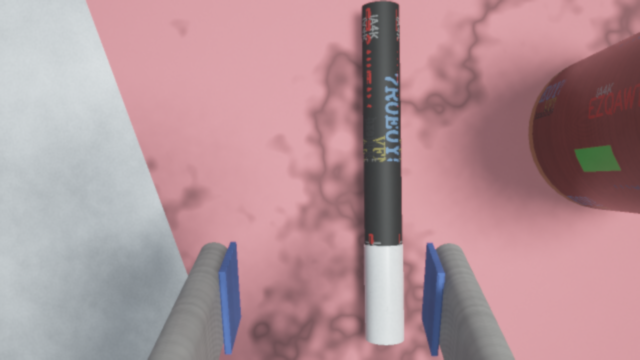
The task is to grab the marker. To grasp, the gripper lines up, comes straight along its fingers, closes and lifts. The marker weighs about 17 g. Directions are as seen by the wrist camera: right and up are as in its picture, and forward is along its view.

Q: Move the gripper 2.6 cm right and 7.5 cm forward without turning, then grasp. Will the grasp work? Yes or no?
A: No
